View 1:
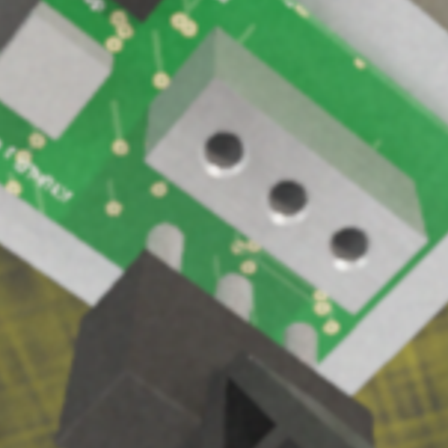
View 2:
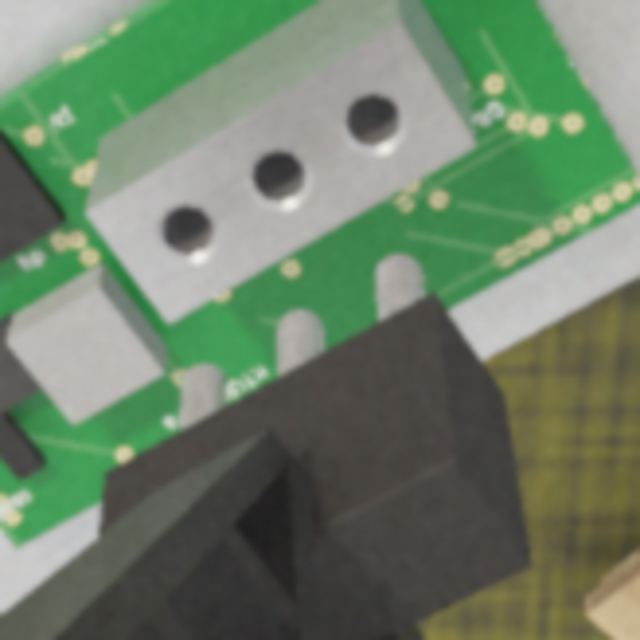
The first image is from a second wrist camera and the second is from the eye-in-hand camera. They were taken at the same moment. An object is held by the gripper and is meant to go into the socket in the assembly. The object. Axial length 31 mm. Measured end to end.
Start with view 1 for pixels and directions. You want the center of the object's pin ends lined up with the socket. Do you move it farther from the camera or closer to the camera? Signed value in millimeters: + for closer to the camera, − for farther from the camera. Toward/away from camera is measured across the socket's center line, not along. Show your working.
View 1: leading end at [233, 289], socket at [287, 201]
View 2: leading end at [300, 330], socket at [279, 179]
Let g be the gap along the axis, d the offset away from view 1's camera, and s the offset to the right in view 1
s ≈ -5.5 mm
In view 1 it looks 7.6 mm out along the axis: 0.44 g + 0.9 d + 0.04 s = 7.6
In view 2 it looks 1.7 mm across the axis (right is positive): 0.97 d + 0.24 s = 1.7
Solving: g = 11.4 mm, d = 3.1 mm
Answer: 3.1
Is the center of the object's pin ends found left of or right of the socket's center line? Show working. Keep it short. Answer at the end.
Leading end at [233, 289], socket at [287, 201]
Gap along the axis ≈ 11.3 mm
Pushed straight in, it lands at [232, 232]
Its miss has a component of 56.4 px left
Scale that way ≈ 10.28 px/mm
Offset = 56.4 / 10.28 = 5.5 mm
Answer: Left
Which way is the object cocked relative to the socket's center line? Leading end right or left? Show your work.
Leading end at [233, 289]
10 mm back along its center line: [229, 347]
If it were straight, that would be at [234, 345]
The difference has a component of 4.6 px left
At about 11.49 px/mm, that's 4.6 / 11.49 = 0.4 mm
Its back end leans asin(0.4 / 10) = 2° that way, so its leading end points right
Answer: Right
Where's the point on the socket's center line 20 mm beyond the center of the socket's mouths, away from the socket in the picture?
[295, 303]
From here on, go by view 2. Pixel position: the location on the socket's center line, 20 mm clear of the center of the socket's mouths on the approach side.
[276, 310]
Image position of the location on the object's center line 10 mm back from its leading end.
[301, 409]
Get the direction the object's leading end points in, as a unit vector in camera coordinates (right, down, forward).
[0.00, -0.61, 0.79]
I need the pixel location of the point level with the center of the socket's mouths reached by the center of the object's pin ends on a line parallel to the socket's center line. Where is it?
[300, 256]
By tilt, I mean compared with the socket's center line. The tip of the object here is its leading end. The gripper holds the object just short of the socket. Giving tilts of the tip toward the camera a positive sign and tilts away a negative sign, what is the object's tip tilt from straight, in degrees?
+3°
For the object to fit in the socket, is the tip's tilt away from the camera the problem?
No
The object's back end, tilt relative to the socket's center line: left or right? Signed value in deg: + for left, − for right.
-1
